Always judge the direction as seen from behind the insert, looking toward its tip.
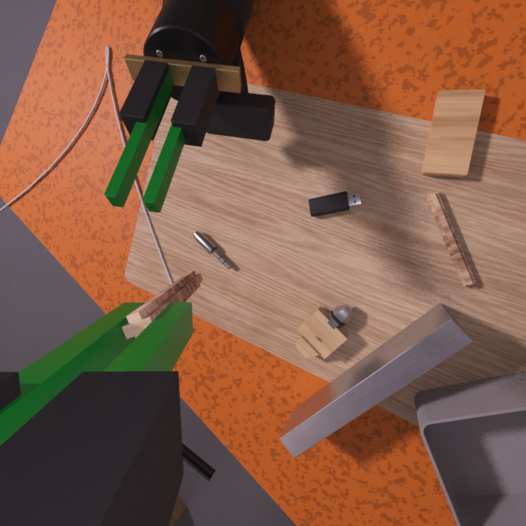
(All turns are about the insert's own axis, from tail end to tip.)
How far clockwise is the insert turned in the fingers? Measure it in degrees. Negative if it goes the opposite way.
-20
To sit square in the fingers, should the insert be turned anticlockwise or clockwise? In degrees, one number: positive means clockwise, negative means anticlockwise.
+20
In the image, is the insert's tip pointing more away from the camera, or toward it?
Away
